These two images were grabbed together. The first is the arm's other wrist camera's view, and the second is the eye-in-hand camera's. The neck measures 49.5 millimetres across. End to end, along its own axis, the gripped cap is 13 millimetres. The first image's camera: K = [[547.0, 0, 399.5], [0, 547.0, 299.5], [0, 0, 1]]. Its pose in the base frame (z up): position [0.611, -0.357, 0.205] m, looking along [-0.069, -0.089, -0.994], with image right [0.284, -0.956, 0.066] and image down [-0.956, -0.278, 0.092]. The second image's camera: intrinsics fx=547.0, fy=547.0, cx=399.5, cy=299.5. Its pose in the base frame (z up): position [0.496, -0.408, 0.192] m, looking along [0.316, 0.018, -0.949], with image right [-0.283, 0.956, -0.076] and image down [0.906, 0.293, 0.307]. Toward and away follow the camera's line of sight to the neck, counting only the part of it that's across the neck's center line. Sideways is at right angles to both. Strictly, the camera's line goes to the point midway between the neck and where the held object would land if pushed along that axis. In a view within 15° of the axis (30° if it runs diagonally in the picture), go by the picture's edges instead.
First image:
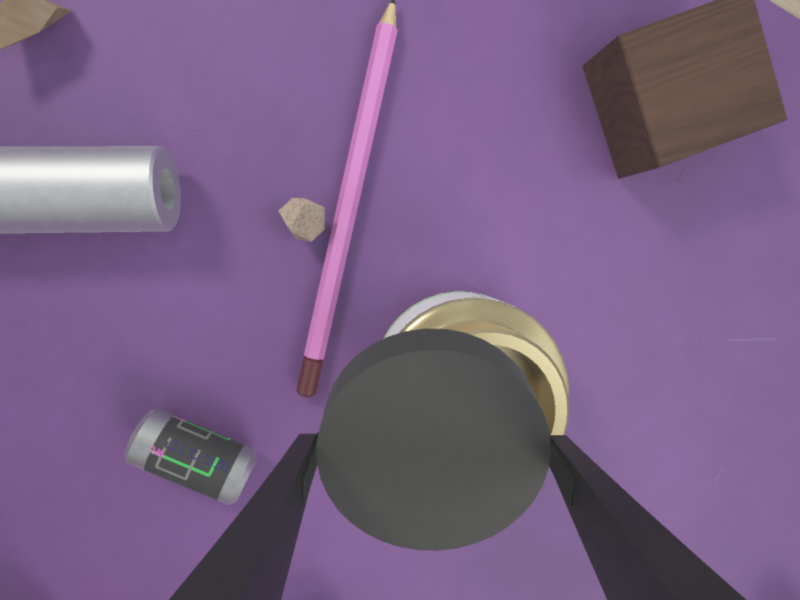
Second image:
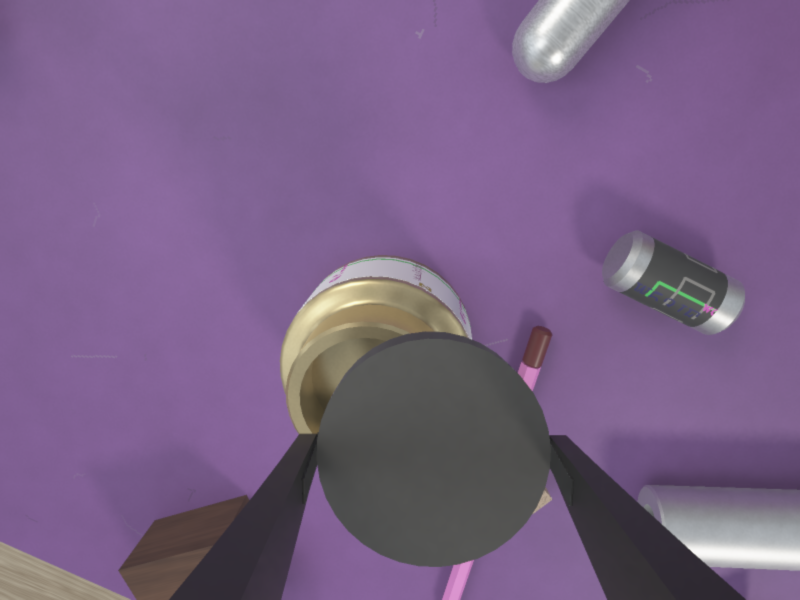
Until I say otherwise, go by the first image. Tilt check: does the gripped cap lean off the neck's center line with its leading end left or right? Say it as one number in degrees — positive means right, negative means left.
10
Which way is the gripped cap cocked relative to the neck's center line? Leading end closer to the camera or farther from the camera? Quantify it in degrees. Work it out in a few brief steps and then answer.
Leading end at (430, 427)
10 mm back along its center line: (432, 449)
If it were straight, that would be at (435, 440)
The difference has a component of 6.8 px farther from the camera
At about 3.96 px/mm, that's 6.8 / 3.96 = 1.7 mm
Its rear end leans asin(1.7 / 10) = 10° that way, so its leading end points closer to the camera
So: Closer, 10 deg
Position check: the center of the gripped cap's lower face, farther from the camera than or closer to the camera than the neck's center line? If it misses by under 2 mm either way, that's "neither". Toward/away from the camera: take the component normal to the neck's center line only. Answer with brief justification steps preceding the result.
The first image: leading end at (430, 427), neck at (487, 413)
The second image: leading end at (430, 436), neck at (368, 402)
Let g be the gap along the axis, d the offset away from the first image's camera, and s the offset to the right in the first image
s ≈ -15.4 mm
In the first image it looks -5.9 mm out along the axis: 0.36 g + 0.92 d + 0.12 s = -5.9
In the second image it looks 4.2 mm out along the axis: 0.49 g - 0.63 d + 0.6 s = 4.2
Solving: g = 14.5 mm, d = -10.1 mm
So: Closer
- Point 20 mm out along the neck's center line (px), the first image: (504, 436)
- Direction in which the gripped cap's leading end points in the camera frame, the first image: [0.00, -0.32, 0.95]
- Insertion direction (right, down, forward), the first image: [-0.07, -0.09, 0.99]
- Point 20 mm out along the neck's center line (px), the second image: (358, 441)
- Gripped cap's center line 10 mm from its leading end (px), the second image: (432, 450)
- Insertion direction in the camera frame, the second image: [0.08, -0.31, 0.95]
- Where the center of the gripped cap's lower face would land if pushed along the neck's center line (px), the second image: (431, 408)
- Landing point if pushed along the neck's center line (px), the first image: (424, 410)
